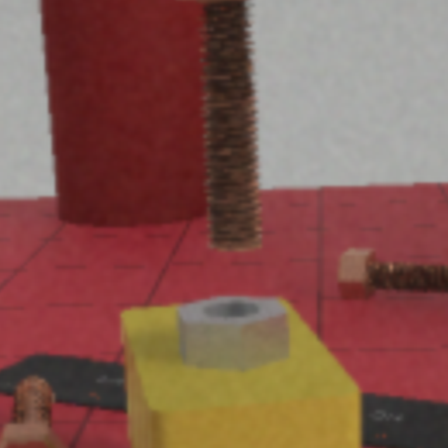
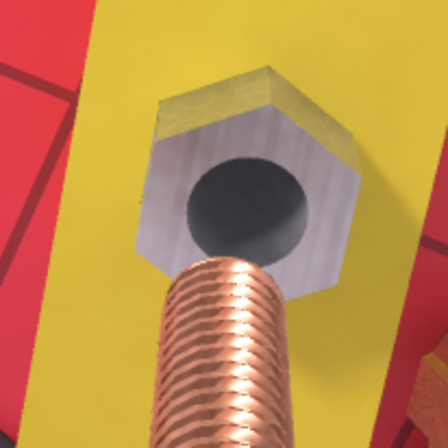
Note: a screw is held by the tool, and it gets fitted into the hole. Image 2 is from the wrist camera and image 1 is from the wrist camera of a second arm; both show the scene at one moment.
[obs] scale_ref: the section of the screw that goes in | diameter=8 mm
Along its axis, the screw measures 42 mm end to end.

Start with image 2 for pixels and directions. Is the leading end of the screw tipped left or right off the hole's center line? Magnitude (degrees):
0°

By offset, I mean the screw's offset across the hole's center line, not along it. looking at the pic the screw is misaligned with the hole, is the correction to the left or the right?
to the right

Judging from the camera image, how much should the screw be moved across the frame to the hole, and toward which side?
1.7 mm toward the right

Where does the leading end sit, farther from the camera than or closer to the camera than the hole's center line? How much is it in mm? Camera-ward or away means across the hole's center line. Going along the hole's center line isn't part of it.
1.8 mm farther

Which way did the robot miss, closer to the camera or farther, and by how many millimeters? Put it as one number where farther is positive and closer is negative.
+1.8 mm
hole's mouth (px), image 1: (231, 309)
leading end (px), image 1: (235, 246)
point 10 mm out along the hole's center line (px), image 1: (228, 240)
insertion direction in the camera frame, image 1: [0.06, 0.95, 0.31]
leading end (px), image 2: (223, 309)
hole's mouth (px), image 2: (247, 213)
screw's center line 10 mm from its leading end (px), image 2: (222, 413)
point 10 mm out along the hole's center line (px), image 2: (249, 295)
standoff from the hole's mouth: 8.7 mm
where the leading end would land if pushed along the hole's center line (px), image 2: (224, 237)
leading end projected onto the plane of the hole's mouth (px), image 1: (238, 305)
